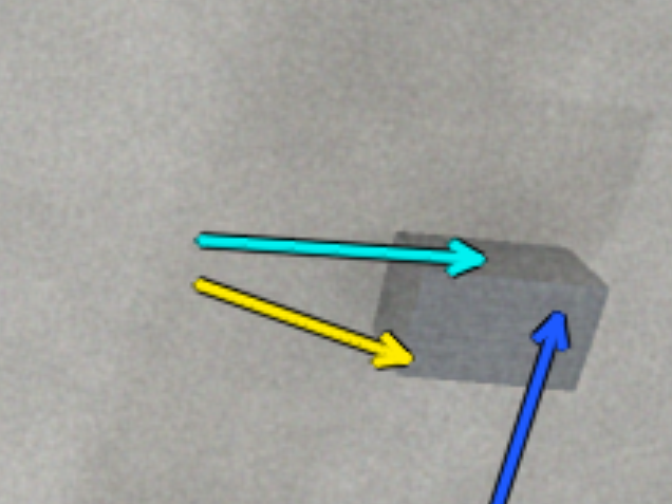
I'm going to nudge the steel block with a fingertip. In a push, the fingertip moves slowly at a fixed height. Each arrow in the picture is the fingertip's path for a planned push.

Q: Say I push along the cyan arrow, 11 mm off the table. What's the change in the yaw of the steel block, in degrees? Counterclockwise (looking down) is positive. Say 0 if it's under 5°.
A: -28
